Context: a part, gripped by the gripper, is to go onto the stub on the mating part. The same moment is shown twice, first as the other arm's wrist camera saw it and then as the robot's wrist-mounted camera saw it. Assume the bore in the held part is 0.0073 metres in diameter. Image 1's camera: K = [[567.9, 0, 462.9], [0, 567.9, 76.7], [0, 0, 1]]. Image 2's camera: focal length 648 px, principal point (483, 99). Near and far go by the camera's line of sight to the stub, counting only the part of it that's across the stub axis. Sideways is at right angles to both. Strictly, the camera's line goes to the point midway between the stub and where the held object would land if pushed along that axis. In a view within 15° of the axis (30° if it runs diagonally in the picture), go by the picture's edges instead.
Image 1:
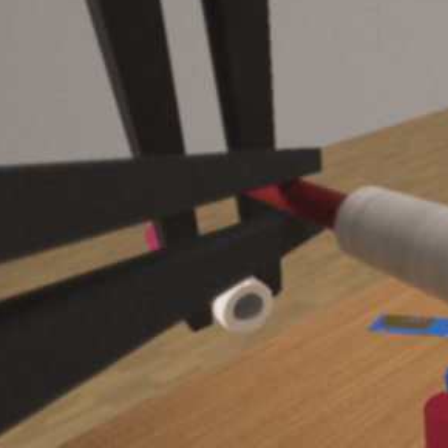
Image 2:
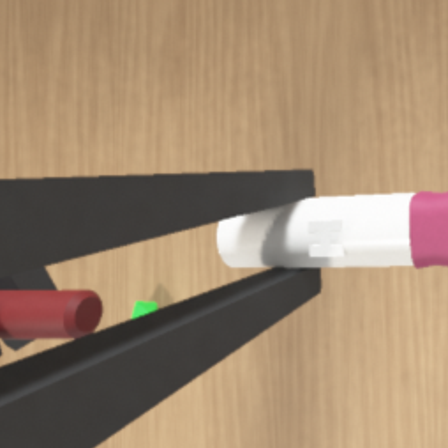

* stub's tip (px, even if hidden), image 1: (253, 179)
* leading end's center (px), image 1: (248, 308)
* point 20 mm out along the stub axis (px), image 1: (224, 169)
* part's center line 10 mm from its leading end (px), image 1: (233, 295)
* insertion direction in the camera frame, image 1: [0.66, 0.01, -0.75]
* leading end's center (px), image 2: (236, 235)
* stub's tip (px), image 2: (89, 314)
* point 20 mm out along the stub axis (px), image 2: (205, 313)
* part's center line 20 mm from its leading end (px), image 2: (330, 231)
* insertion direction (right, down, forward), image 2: [-0.97, 0.08, 0.24]
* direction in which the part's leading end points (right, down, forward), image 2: [-0.97, 0.08, 0.24]
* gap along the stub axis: 0.0034 m
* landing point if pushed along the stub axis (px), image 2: (221, 235)
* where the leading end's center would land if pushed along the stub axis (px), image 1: (253, 312)
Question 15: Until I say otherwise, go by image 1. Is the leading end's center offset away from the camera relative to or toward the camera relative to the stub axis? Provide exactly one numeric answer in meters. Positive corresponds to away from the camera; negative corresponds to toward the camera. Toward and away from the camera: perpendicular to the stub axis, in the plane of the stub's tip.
+0.0200
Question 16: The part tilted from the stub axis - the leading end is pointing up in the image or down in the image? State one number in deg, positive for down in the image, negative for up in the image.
+0.1
